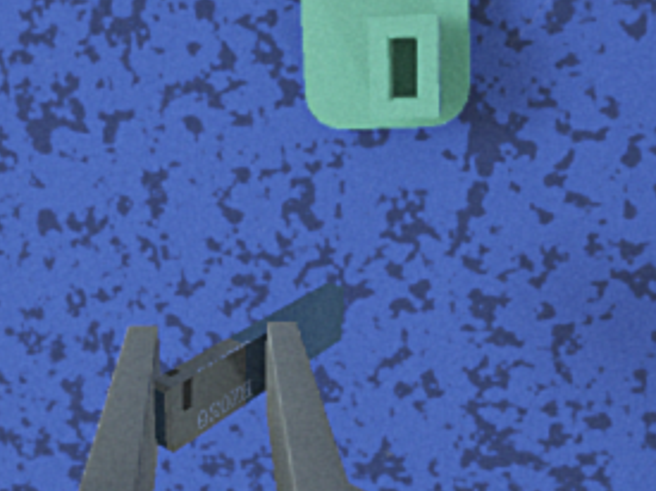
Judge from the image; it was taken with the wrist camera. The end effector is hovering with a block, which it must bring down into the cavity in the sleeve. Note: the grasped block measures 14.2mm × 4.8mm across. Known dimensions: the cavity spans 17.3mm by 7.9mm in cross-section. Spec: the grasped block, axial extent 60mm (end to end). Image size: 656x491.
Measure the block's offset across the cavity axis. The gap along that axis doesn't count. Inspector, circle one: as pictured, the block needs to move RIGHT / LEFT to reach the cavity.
Right

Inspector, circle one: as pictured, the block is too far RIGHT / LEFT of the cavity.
Left

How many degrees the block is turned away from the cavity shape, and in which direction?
7° clockwise

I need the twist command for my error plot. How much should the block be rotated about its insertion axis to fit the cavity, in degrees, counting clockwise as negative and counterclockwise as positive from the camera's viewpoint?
7°

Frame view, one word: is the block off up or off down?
down

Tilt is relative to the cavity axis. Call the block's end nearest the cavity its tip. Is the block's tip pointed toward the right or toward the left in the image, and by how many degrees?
Toward the right, 25°

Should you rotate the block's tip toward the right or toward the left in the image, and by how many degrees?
Toward the left, 25°

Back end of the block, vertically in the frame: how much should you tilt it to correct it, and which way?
5°, up

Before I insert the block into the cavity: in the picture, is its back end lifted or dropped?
Dropped

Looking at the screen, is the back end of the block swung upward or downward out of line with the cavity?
downward
